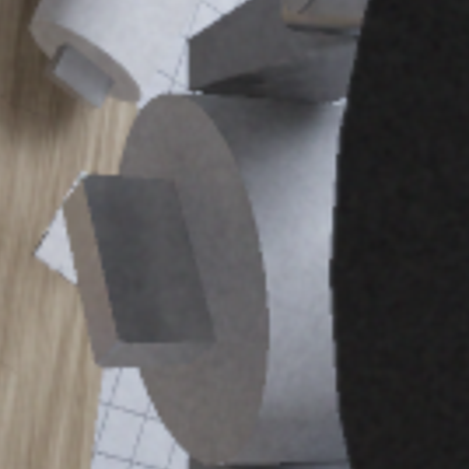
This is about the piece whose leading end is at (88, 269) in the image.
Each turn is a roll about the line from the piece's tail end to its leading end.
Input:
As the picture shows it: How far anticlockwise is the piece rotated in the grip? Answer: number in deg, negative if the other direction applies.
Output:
28
